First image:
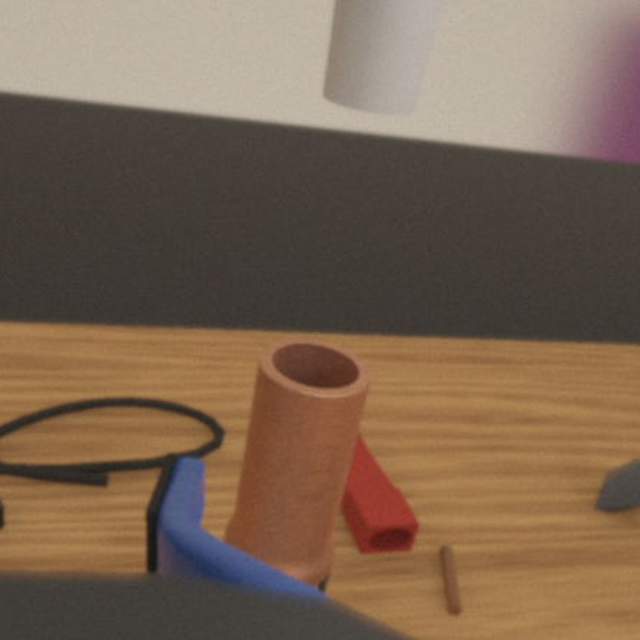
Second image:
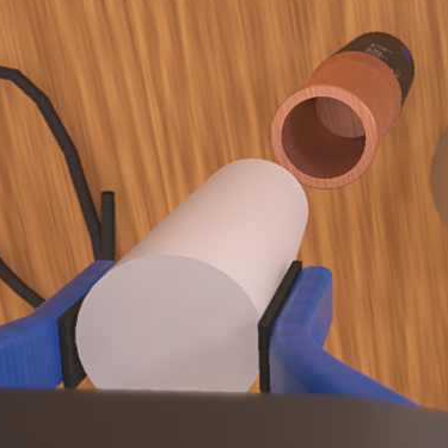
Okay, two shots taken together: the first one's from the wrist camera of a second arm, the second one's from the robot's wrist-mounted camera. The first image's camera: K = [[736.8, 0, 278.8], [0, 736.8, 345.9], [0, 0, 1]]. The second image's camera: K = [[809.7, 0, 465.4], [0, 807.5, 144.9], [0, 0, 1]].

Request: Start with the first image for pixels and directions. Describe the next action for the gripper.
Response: Tilt the grasped bung's rear end 3 degrees further from the camera, pivoting on its tip. Shift the grasped bung 2.0 mm nearer to the camera. Then push it straight in.
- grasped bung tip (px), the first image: (368, 102)
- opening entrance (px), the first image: (315, 365)
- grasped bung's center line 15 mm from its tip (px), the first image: (385, 16)
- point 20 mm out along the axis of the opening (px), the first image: (332, 283)
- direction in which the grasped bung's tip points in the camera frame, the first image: [-0.14, 0.85, 0.51]
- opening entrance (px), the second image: (323, 138)
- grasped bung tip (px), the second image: (254, 209)
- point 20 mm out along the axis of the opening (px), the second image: (307, 158)
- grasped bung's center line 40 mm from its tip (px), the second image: (186, 317)
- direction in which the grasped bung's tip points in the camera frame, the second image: [-0.05, -0.24, 0.97]
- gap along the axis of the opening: 56.7 mm
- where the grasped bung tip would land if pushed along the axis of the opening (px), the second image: (315, 137)
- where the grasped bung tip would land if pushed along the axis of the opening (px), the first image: (315, 360)
